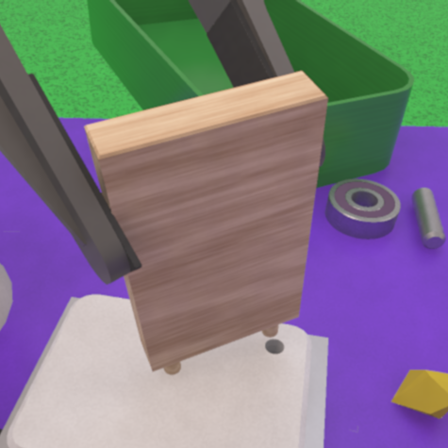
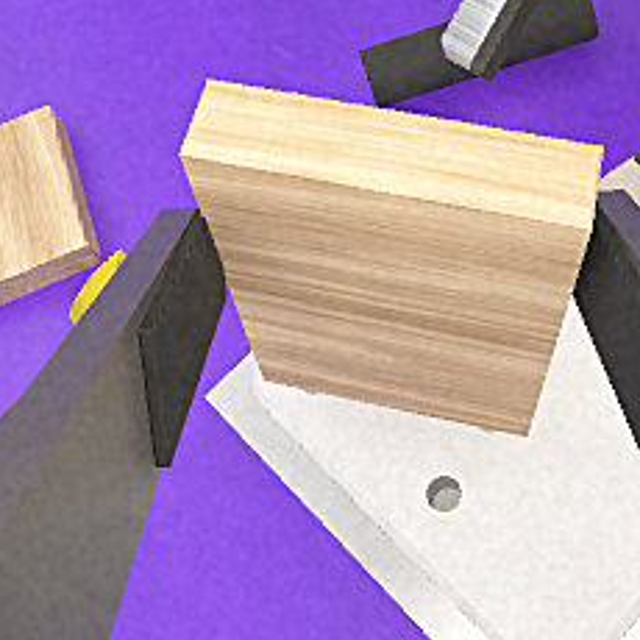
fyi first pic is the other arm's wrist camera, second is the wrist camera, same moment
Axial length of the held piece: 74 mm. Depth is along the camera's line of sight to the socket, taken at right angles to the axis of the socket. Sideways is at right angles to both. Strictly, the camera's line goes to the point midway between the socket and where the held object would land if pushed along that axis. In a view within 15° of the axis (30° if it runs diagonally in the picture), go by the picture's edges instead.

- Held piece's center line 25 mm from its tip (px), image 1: (219, 292)
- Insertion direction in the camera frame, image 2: [0.16, 0.45, 0.88]
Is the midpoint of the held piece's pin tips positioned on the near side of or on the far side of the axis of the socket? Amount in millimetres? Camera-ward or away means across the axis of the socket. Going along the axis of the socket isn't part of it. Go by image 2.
1.9 mm to the far side
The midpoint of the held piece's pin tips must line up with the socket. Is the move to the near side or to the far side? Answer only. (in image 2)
Near side
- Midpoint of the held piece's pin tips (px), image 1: (222, 349)
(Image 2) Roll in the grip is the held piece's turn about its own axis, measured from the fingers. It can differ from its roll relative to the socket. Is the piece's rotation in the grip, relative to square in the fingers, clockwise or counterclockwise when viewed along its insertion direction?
Clockwise
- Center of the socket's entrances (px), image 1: (224, 338)
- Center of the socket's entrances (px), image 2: (379, 430)
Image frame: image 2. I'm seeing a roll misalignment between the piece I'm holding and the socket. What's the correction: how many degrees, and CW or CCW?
33° CW
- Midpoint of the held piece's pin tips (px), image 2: (400, 400)
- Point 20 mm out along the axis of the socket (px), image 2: (357, 394)
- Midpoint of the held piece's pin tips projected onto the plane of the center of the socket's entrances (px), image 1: (222, 354)
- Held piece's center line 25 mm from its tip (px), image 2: (398, 340)
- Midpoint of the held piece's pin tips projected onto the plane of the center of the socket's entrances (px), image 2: (402, 403)
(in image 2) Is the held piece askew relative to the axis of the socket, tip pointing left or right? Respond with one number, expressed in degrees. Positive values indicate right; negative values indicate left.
-8
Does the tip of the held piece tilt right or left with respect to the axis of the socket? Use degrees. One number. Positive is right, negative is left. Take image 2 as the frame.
-8
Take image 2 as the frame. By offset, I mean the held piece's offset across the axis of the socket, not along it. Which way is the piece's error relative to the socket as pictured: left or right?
Right
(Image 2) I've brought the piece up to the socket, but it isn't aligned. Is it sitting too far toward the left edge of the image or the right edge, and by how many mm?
The right edge, 5.3 mm
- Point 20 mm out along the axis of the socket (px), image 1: (228, 288)
